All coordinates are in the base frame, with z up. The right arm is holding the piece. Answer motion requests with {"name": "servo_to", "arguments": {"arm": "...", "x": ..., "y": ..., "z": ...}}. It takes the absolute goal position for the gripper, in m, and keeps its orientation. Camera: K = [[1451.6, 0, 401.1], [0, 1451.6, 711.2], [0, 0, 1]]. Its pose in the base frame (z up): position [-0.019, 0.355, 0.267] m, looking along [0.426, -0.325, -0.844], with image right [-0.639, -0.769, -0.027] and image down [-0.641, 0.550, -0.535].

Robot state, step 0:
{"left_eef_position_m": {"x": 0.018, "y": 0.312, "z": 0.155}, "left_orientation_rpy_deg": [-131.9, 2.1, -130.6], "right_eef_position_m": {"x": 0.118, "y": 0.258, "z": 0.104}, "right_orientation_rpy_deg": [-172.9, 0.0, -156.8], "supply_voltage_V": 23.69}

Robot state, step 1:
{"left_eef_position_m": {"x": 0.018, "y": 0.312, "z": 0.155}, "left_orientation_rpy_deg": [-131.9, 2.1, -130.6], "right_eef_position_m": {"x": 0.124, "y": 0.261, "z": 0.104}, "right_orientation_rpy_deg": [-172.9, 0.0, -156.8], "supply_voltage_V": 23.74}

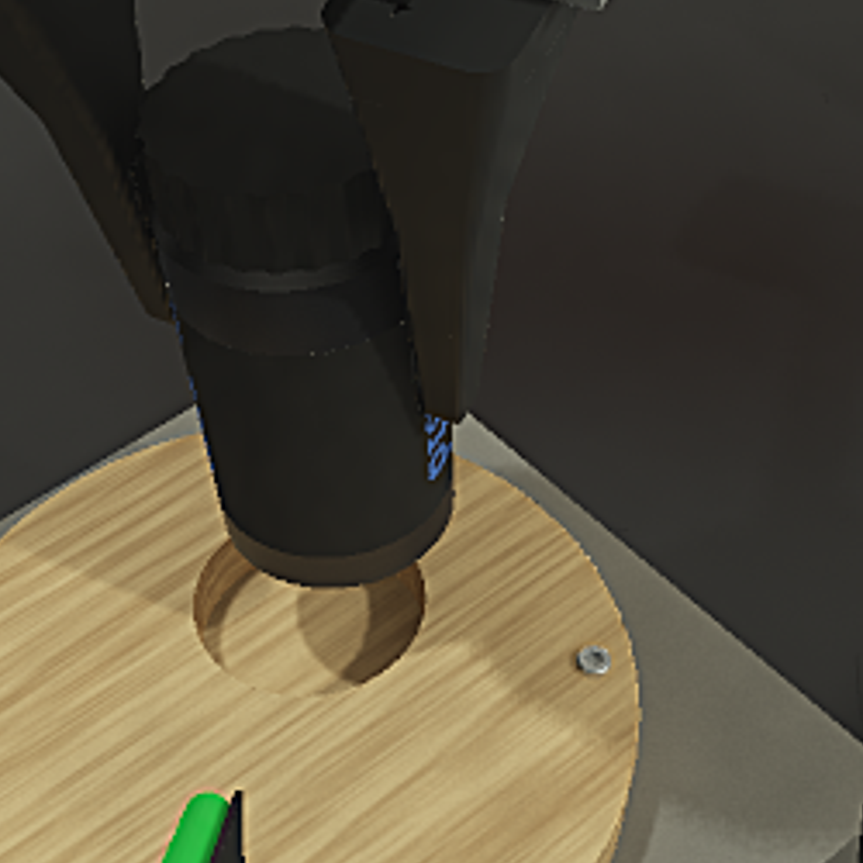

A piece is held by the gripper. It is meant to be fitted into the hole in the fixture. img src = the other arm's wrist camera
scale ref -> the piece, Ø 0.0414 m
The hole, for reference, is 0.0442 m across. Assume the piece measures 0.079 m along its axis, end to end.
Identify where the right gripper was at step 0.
{"x": 0.118, "y": 0.258, "z": 0.104}

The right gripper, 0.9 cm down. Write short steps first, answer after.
Now at {"x": 0.124, "y": 0.261, "z": 0.104}
Move by {"x": 0.000, "y": 0.000, "z": -0.009}
x: 0.124 + 0.000 = 0.124
y: 0.261 + 0.000 = 0.261
z: 0.104 - 0.009 = 0.095
So: {"name": "servo_to", "arguments": {"arm": "right", "x": 0.124, "y": 0.261, "z": 0.095}}
